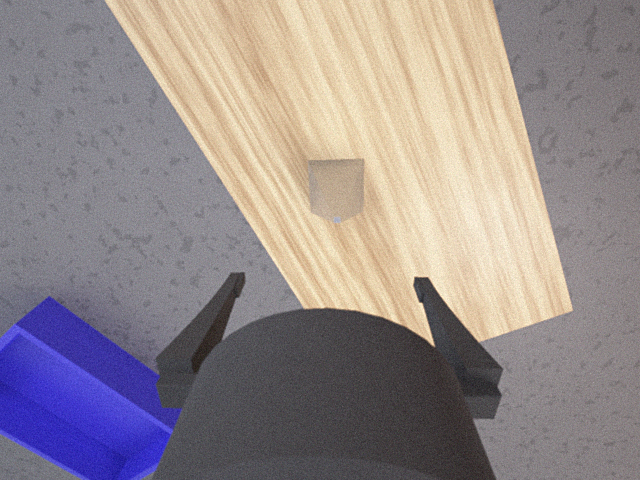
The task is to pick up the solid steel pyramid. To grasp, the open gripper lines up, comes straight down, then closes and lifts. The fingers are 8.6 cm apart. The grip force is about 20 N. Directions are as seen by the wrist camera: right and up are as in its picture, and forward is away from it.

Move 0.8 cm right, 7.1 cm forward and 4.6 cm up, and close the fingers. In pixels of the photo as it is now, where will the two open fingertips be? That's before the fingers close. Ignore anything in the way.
[277, 201] and [399, 204]

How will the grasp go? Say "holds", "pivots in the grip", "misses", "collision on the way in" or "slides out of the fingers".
holds

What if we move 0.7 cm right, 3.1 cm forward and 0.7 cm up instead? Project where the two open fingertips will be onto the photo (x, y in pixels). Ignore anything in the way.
[267, 260] and [411, 263]

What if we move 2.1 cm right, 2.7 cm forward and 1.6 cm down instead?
[290, 299] and [437, 302]

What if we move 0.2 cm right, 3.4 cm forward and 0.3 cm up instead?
[259, 266] and [401, 269]
